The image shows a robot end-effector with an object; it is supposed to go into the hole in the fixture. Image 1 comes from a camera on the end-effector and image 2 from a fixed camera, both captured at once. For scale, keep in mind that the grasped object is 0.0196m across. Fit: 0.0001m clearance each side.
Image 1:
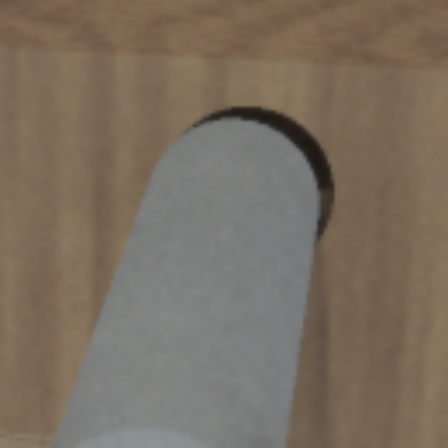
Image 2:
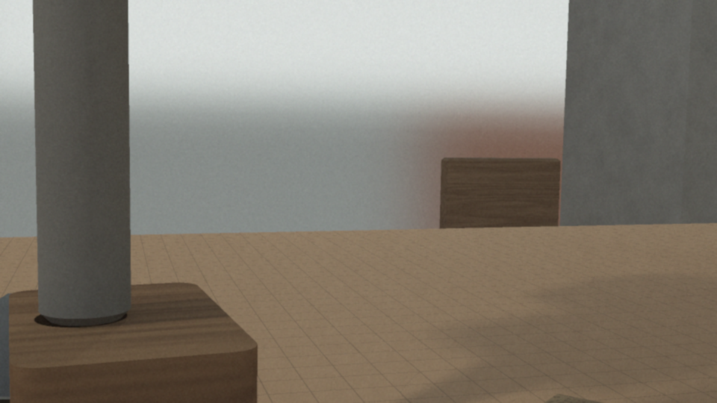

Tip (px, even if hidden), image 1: [233, 200]
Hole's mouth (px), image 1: [246, 193]
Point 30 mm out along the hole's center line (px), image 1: [226, 278]
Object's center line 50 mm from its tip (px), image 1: [194, 353]
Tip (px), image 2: [85, 317]
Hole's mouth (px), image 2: [81, 316]
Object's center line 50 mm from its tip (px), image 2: [82, 90]
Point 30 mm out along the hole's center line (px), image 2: [79, 182]
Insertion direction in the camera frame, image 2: [-0.02, 0.99, 0.10]
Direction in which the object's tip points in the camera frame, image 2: [-0.02, 0.99, 0.10]
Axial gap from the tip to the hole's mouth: 0.1 mm
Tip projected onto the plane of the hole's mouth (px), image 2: [85, 318]
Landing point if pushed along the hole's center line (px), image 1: [233, 199]
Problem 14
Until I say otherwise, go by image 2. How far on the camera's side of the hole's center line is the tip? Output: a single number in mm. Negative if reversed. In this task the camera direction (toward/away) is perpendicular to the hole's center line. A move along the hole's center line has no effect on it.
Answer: 1.3
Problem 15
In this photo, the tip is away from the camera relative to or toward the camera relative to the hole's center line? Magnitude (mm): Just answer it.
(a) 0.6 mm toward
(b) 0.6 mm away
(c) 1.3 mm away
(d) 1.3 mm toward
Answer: d
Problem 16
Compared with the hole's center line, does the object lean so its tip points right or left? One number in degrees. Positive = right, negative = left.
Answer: 0
